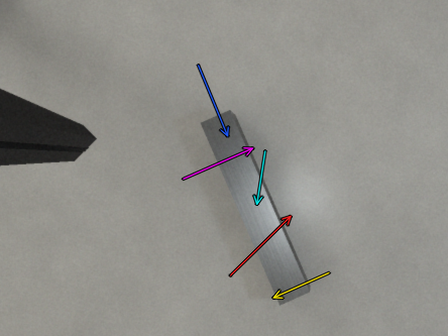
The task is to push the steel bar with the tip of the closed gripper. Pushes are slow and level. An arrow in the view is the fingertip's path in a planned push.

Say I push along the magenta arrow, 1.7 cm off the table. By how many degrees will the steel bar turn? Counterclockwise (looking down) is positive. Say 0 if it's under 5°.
-24
